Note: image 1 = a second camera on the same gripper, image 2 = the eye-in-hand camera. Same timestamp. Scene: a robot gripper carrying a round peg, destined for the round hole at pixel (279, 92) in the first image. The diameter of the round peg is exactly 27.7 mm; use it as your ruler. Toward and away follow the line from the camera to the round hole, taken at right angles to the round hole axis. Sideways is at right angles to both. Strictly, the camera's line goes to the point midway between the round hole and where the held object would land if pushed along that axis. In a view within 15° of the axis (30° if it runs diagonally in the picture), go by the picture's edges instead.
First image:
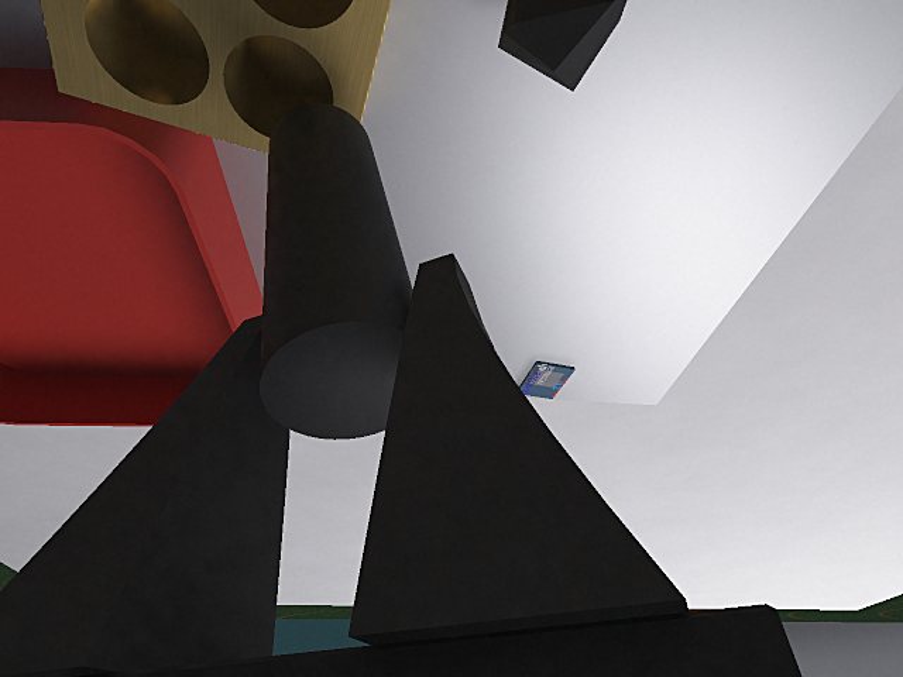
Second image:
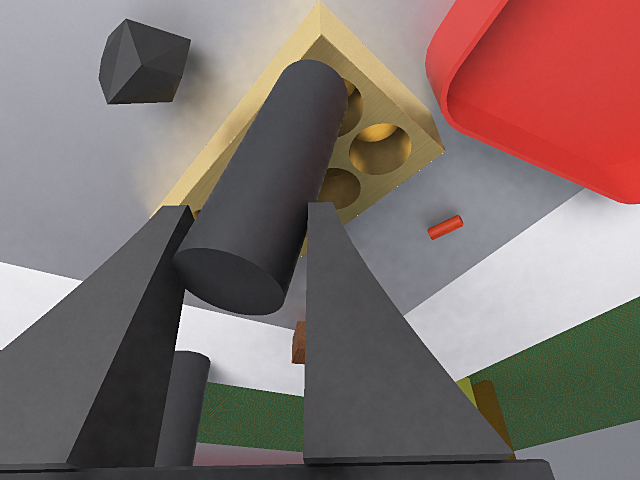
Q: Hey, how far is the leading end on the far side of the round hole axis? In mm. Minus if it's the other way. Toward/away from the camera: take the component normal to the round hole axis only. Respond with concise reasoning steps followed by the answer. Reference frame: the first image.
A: The first image: leading end at (321, 154), round hole at (279, 92)
The second image: leading end at (312, 96), round hole at (329, 109)
Let g be the gap along the axis, d the offset away from the first image's camera, and s the offset to the right in the first image
s ≈ 15.3 mm
In the first image it looks 9.0 mm out along the axis: 0.49 g + 0.87 d - 0.08 s = 9.0
In the second image it looks -5.1 mm out along the axis: 0.51 g - 0.51 d - 0.69 s = -5.1
Solving: g = 14.4 mm, d = 3.7 mm
Answer: +3.7
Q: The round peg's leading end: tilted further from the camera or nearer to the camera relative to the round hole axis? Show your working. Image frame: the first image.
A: Leading end at (321, 154)
50 mm back along its center line: (334, 258)
If it were straight, that would be at (288, 281)
The difference has a component of 32.2 px nearer to the camera
At about 3.42 px/mm, that's 32.2 / 3.42 = 9.4 mm
Its back end leans asin(9.4 / 50) = 11° that way, so its leading end points further from the camera
Answer: further
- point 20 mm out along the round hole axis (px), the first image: (264, 129)
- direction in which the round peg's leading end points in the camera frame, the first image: [-0.23, -0.68, 0.70]
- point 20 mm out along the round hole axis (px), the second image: (330, 136)
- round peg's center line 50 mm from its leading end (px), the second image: (273, 183)
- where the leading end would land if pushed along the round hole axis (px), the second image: (312, 77)
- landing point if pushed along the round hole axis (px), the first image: (328, 127)
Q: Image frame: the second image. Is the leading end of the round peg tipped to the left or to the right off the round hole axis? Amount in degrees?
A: right, 13°
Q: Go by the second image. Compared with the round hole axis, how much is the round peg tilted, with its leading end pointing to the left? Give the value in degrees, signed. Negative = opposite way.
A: -13
